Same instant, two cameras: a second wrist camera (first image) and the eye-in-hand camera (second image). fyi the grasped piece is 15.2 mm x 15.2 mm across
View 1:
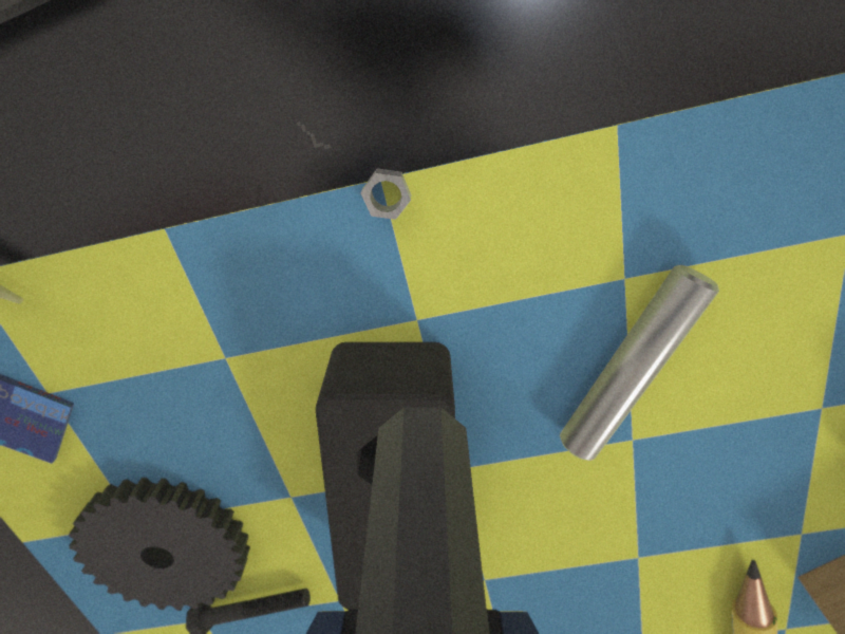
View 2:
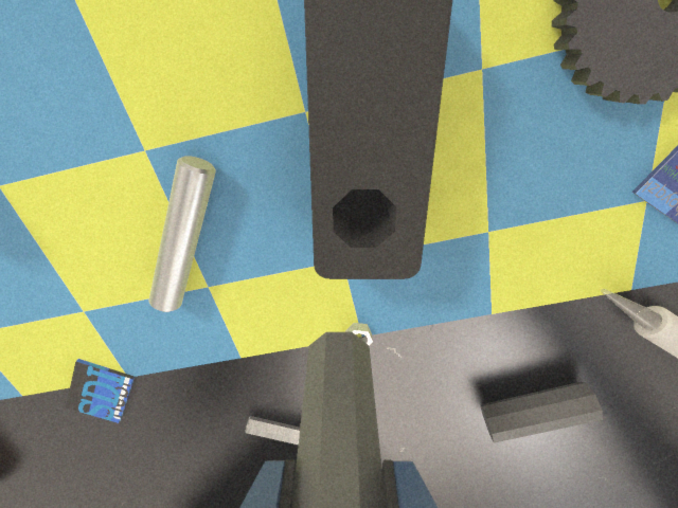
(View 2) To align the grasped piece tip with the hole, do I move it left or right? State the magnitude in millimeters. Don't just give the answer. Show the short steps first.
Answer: Tip at x=338, y=354, hole at x=364, y=219
Gap along the axis ≈ 23.6 mm
Pushed straight in, it lands at x=338, y=301
Its miss has a component of 30.1 px left
Scale that way ≈ 3.39 px/mm
Offset = 30.1 / 3.39 = 8.9 mm
So: right, 8.9 mm
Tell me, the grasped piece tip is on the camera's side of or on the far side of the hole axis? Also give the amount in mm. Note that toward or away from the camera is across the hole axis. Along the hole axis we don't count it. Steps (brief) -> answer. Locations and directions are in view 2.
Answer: View 2: tip at x=338, y=354, hole at x=364, y=219
View 1: tip at x=422, y=441, hole at x=393, y=464
Let g be the gap along the axis, d the offset away from view 2's camera, and s the offset to the right in view 2
s ≈ -8.9 mm
In view 2 it looks 33.0 mm out along the axis: 0.39 g + 0.92 d + 0.1 s = 33.0
In view 1 it looks -4.1 mm out along the axis: 0.69 g - 0.72 d + 0.1 s = -4.1
Solving: g = 23.4 mm, d = 26.9 mm
So: far side, 26.9 mm
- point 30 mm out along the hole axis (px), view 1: x=385, y=576
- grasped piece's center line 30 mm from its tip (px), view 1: x=422, y=603
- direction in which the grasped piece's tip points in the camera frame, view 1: [0.00, -0.47, 0.89]
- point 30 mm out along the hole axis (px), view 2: x=373, y=275
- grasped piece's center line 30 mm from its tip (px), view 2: x=338, y=470
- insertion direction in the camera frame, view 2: [0.00, -0.47, 0.88]
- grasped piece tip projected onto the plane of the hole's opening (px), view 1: x=422, y=368
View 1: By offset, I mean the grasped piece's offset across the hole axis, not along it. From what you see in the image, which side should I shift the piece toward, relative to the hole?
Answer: The left
